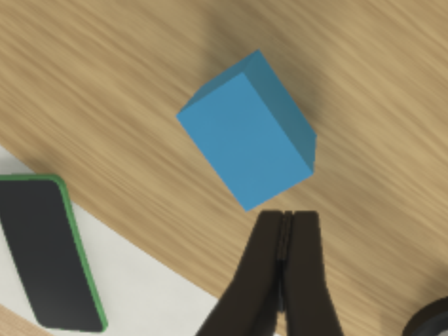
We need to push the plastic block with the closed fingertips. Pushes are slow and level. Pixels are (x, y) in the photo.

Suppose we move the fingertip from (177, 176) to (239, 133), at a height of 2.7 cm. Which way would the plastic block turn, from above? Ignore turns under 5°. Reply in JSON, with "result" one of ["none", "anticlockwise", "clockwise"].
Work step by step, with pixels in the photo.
In the photo, it goes mostly right.
The center of mass is at (252, 126).
The push's line passes through the center of mass.
Pushing right, through the center of mass, slides it with almost no turn.
Answer: {"result": "none"}
